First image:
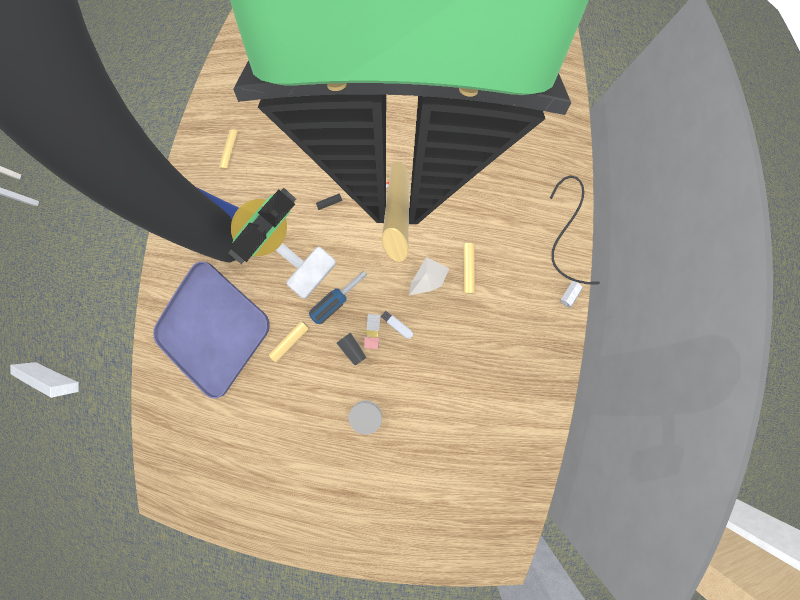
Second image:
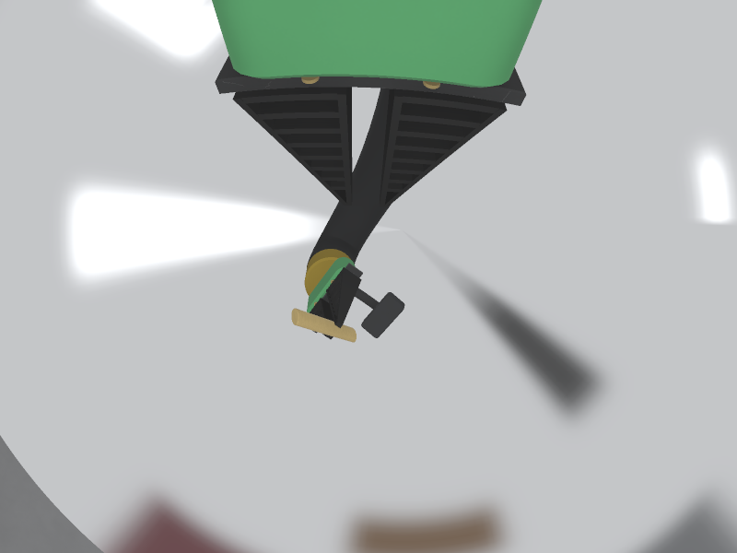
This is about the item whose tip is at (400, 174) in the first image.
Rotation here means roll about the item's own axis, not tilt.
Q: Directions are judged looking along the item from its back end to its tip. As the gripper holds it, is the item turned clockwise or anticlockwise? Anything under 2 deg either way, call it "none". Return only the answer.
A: anticlockwise
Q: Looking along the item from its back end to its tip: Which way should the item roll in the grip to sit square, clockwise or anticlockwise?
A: clockwise
